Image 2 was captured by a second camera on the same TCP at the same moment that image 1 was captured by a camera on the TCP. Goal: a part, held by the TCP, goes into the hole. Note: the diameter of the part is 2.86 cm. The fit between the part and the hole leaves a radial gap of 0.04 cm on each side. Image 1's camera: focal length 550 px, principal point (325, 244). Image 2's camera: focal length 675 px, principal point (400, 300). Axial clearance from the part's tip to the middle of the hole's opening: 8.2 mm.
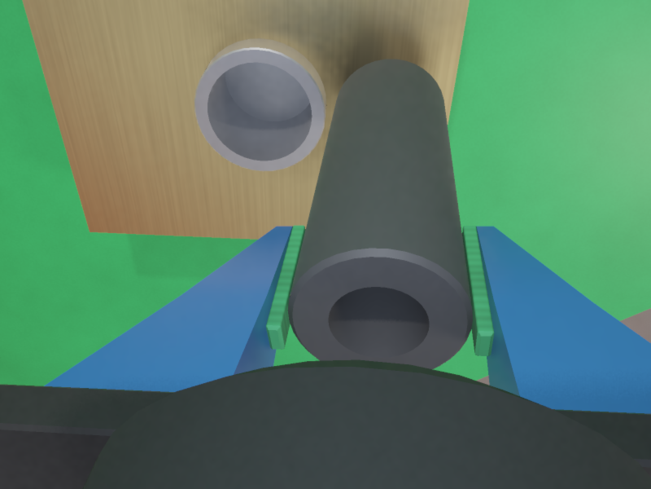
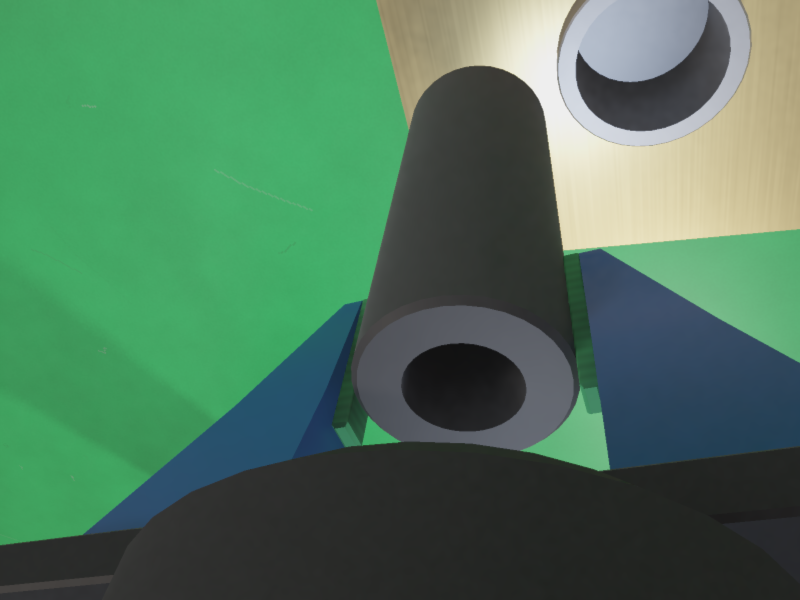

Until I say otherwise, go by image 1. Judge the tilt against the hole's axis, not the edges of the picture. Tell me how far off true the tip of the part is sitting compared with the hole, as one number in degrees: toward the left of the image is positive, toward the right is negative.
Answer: -4.3°
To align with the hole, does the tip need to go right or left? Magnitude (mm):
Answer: 35.1 mm left
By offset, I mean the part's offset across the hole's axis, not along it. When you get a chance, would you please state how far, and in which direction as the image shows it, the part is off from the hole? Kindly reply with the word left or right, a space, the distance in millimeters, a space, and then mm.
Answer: right 35.1 mm
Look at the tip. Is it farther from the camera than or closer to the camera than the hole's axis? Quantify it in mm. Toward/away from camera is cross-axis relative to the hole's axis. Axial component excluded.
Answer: 8.0 mm closer
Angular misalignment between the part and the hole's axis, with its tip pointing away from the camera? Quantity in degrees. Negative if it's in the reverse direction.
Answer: -1.3
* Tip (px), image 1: (389, 113)
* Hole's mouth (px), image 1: (259, 114)
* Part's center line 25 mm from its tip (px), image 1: (386, 160)
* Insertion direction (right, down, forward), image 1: [0.04, -0.61, 0.79]
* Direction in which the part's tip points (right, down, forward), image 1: [0.11, -0.61, 0.78]
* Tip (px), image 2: (477, 132)
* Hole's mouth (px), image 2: (650, 63)
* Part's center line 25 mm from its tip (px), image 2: (474, 189)
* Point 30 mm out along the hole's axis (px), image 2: (667, 130)
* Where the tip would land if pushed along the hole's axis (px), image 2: (481, 115)
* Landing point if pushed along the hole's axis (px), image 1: (387, 100)
